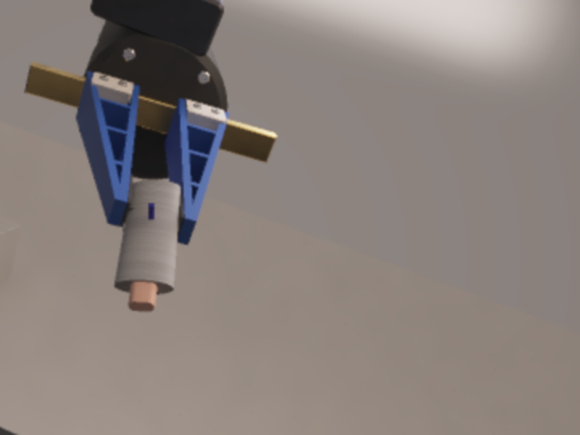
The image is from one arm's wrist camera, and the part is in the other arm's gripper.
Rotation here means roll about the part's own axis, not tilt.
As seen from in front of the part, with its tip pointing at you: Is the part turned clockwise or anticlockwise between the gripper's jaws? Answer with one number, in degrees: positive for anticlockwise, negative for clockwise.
16
